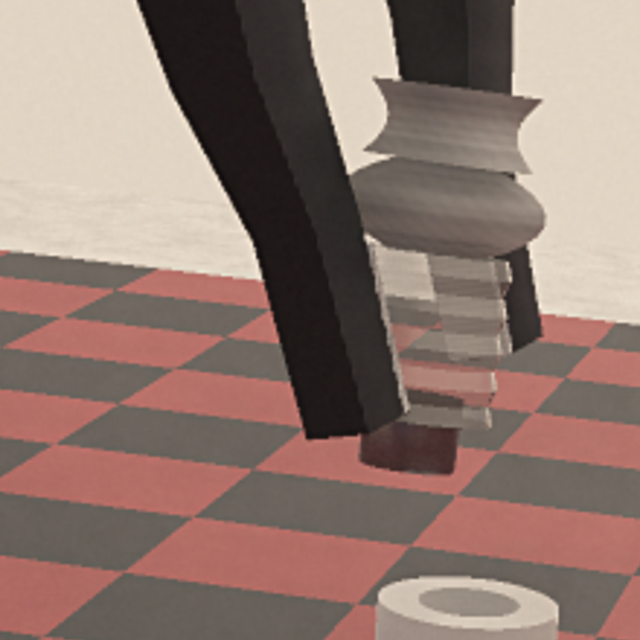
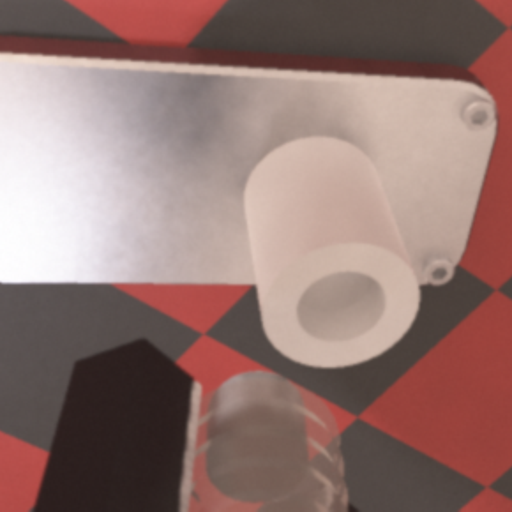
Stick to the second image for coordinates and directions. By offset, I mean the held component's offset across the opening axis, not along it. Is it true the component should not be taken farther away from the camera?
Yes
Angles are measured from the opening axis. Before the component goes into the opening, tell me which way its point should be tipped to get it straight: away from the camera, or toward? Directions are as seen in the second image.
Toward
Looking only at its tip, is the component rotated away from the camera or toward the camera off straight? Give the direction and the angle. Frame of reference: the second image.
Away from the camera, 6.9°
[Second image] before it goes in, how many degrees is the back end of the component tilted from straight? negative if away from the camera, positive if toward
+6.9°
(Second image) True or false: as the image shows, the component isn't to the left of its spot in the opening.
False
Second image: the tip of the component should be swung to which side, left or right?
left
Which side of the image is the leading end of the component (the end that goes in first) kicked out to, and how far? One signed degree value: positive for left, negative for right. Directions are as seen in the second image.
-3.6°
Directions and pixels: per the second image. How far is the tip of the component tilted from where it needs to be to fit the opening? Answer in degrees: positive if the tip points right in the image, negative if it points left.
+3.6°
